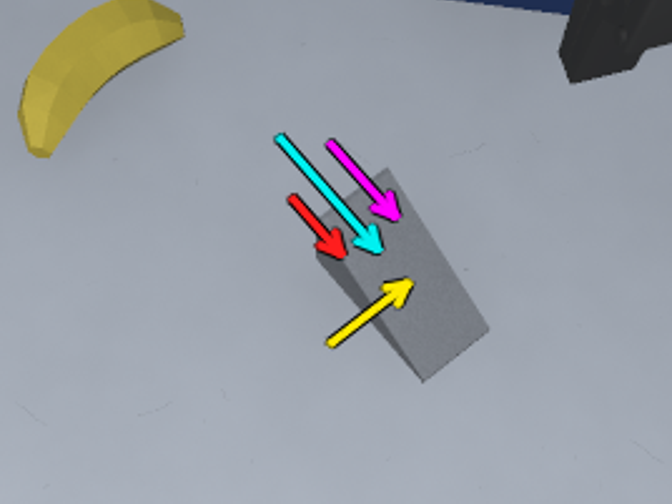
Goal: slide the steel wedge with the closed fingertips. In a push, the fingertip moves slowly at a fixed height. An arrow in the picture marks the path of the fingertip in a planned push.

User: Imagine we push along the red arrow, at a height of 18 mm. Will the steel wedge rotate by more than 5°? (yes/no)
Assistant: yes
